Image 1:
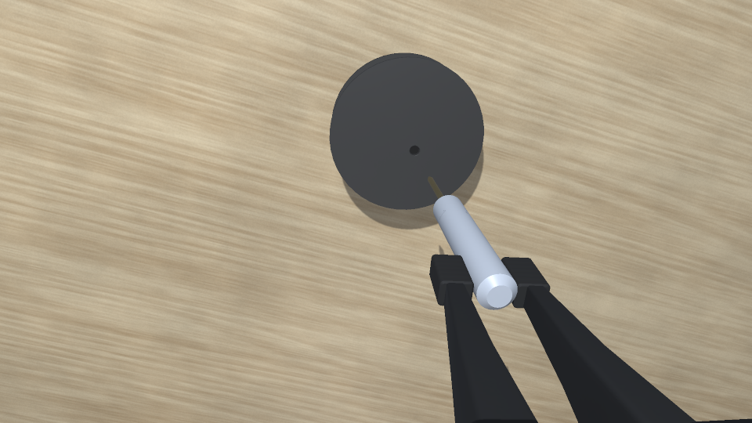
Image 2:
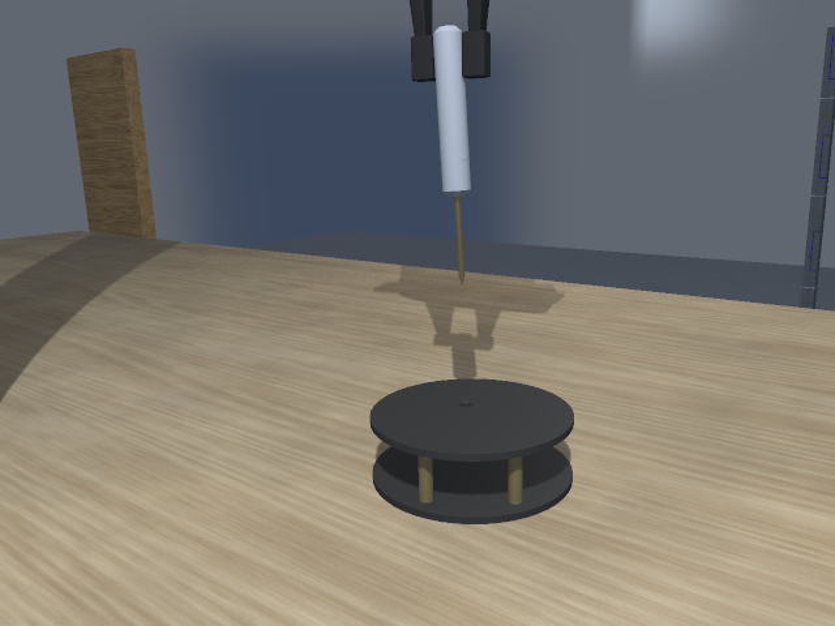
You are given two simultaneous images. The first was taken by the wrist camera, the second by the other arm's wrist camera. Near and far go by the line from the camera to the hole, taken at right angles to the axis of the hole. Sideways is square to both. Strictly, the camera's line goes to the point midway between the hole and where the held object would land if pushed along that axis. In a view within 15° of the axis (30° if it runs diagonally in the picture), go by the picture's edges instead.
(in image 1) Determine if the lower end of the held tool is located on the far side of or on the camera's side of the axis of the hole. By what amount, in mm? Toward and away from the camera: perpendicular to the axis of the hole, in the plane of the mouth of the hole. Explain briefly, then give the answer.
Image 1: tip at (428, 176), hole at (414, 150)
Image 2: tip at (462, 284), hole at (465, 404)
Let g be the gap along the axis, d the offset away from image 1's camera, and s the offset to the right in image 1
s ≈ 1.0 mm
In image 1 it looks 12.0 mm out along the axis: 0.29 g + 0.96 d - 0.01 s = 12.0
In image 2 it looks 44.1 mm out along the axis: 0.94 g + 0.35 d - 0.04 s = 44.1
Solving: g = 47.7 mm, d = -1.9 mm
Final answer: camera's side, 1.9 mm
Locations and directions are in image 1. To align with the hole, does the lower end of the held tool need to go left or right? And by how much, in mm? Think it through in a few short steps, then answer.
Tip at (428, 176), hole at (414, 150)
Gap along the axis ≈ 48.0 mm
Pushed straight in, it lands at (414, 146)
Its miss has a component of 2.0 px right
Scale that way ≈ 2.02 px/mm
Offset = 2.0 / 2.02 = 1.0 mm
Final answer: left, 1.0 mm
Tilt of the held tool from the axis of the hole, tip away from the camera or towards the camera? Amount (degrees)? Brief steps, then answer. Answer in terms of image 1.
If it were straight, the held tool would be seen about 20° from end-on
It's seen about 22° from end-on
Its tail end leans 22 - 20 = 2° away from the camera, so its tip points towards the camera
Final answer: towards, 2°
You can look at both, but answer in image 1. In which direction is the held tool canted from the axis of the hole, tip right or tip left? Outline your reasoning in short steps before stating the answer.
Tip at (428, 176)
50 mm back along its center line: (458, 227)
If it were straight, that would be at (451, 226)
The difference has a component of 6.5 px right
At about 3.19 px/mm, that's 6.5 / 3.19 = 2.0 mm
Its tail end leans asin(2.0 / 50) = 2° that way, so its tip points left
Final answer: left
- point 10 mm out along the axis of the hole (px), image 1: (417, 156)
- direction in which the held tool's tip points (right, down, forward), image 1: [-0.09, -0.38, 0.92]
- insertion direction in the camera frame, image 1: [-0.04, -0.38, 0.92]
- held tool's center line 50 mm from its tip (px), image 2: (454, 147)
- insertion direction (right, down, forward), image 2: [0.03, 0.97, 0.23]
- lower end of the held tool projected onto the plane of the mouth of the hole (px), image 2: (464, 406)
